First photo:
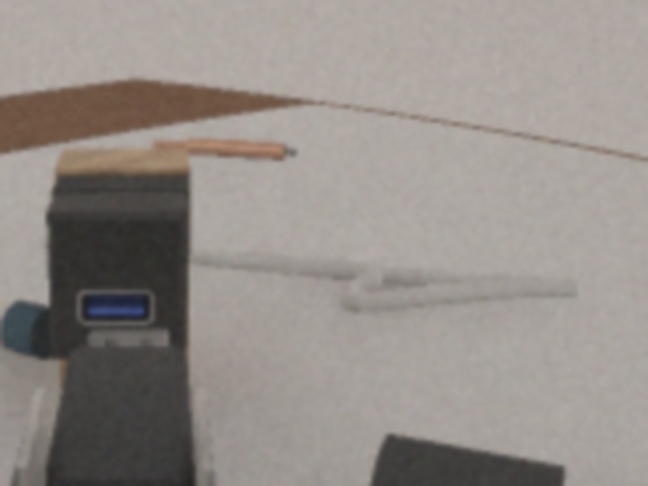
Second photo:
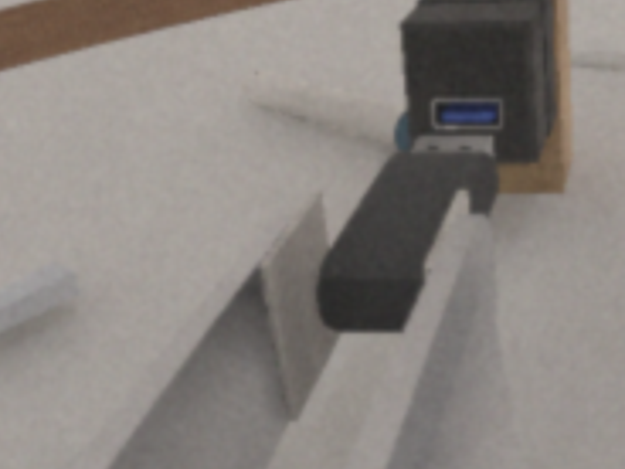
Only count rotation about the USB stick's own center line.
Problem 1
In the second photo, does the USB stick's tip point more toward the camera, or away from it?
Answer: away
